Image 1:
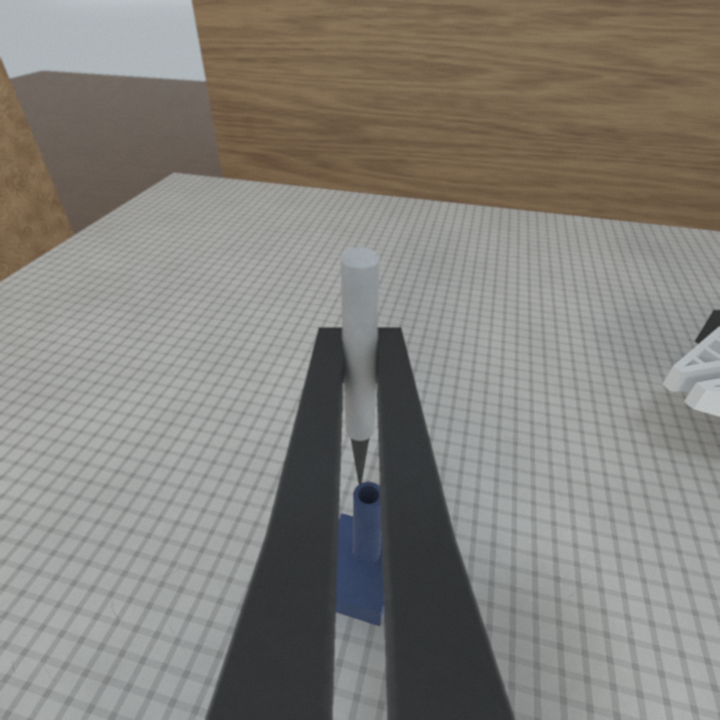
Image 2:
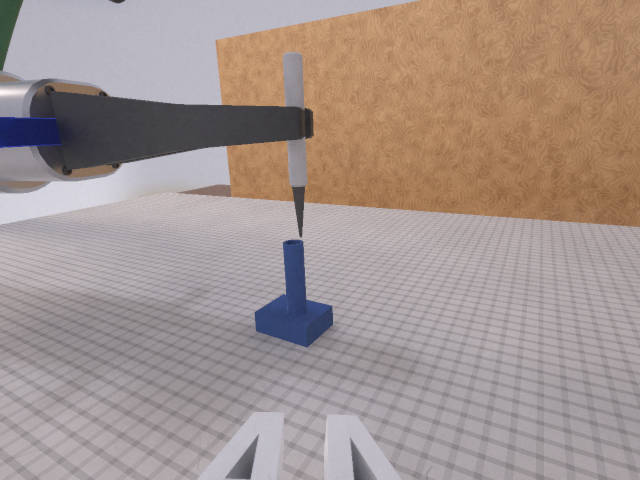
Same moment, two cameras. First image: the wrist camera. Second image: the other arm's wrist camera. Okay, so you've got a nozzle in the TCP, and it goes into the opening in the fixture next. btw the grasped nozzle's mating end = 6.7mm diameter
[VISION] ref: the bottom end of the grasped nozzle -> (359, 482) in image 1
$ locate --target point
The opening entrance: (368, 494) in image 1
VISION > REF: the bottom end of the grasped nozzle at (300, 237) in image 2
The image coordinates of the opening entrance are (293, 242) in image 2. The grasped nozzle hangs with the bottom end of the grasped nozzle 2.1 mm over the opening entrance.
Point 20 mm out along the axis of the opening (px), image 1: (369, 458)
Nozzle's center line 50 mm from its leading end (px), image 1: (359, 374)
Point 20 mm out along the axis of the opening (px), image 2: (290, 204)
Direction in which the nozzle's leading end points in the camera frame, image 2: [0.03, 0.96, 0.28]
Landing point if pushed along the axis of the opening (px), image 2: (301, 241)
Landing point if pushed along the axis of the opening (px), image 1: (359, 486)
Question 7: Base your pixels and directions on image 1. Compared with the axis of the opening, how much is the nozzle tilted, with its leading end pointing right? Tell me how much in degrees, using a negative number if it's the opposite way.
0
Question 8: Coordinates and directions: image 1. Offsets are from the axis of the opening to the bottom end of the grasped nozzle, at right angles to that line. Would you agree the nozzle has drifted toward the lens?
No
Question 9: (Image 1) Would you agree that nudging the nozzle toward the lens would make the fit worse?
No
